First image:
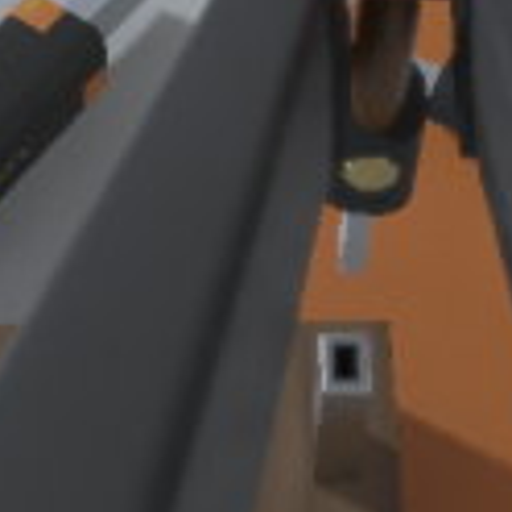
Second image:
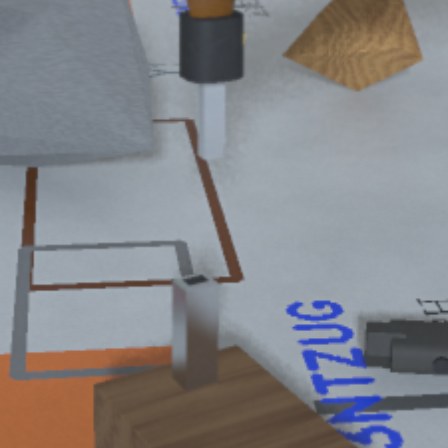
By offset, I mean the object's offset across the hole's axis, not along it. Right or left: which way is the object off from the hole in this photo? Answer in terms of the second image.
It's off to the right.
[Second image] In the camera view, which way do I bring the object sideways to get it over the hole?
To the left
